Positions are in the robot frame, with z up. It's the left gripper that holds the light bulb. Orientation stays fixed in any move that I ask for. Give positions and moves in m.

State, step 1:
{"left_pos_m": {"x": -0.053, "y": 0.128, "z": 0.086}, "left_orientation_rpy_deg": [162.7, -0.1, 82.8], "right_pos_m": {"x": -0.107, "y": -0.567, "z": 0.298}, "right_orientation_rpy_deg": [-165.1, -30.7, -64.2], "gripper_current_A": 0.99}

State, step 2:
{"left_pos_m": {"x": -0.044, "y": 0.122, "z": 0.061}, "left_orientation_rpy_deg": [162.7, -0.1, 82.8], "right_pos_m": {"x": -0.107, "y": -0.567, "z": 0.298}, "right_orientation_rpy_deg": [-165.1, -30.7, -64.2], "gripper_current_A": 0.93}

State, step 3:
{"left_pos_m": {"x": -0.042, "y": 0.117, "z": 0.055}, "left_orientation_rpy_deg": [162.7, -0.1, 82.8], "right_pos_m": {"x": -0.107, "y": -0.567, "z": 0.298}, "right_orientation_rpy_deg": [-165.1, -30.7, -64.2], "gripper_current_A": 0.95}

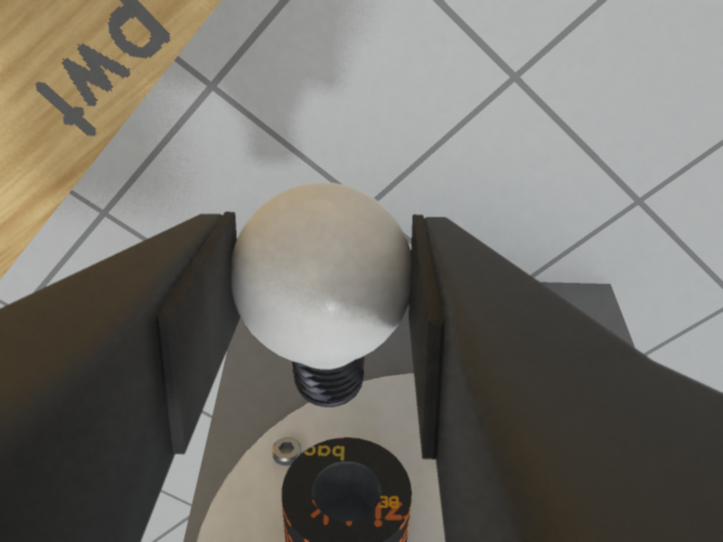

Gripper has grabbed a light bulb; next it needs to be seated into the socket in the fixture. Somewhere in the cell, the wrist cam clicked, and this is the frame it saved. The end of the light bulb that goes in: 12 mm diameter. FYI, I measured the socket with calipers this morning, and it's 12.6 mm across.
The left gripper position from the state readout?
{"x": -0.042, "y": 0.117, "z": 0.055}
